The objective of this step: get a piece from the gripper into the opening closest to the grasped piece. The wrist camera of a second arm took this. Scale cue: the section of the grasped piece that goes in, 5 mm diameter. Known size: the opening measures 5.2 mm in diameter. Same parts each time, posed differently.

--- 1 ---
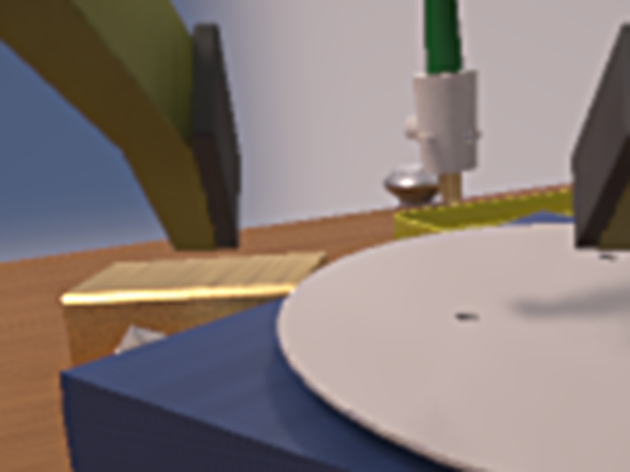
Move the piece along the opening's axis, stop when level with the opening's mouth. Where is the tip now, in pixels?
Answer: (443, 311)
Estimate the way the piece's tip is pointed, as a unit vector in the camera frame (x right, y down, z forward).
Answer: [0.09, 0.92, 0.37]

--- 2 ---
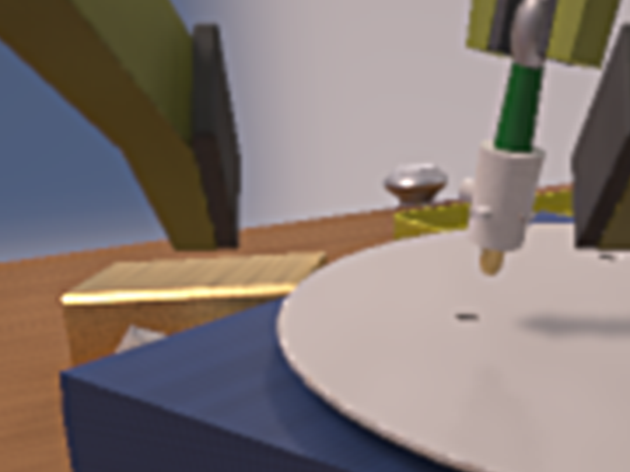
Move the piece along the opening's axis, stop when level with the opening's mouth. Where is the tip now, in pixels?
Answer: (484, 324)
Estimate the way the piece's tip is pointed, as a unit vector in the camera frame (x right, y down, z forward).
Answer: [-0.12, 0.86, 0.50]

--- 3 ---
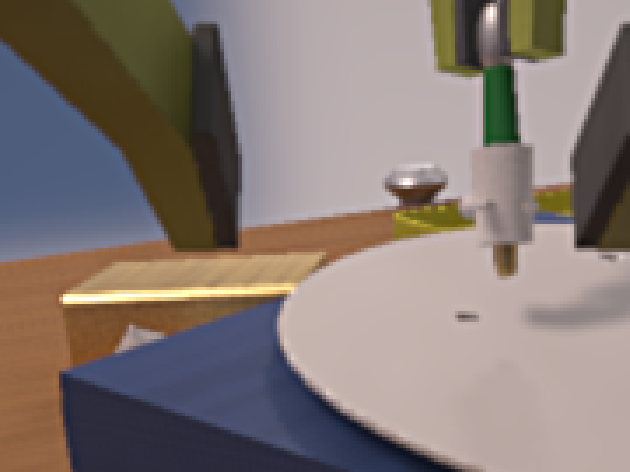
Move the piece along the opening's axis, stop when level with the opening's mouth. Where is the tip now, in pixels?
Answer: (502, 324)
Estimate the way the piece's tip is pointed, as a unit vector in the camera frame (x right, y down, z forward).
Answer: [0.05, 0.99, 0.12]

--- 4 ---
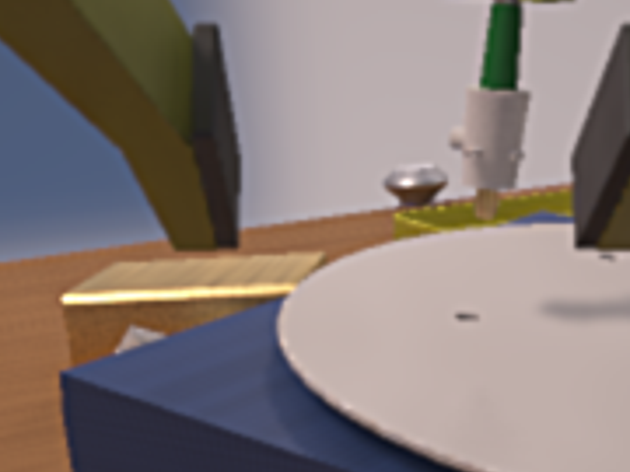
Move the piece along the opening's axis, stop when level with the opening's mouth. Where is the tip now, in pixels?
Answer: (476, 311)
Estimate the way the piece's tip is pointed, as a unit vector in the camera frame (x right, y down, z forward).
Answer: [-0.06, 0.92, 0.40]
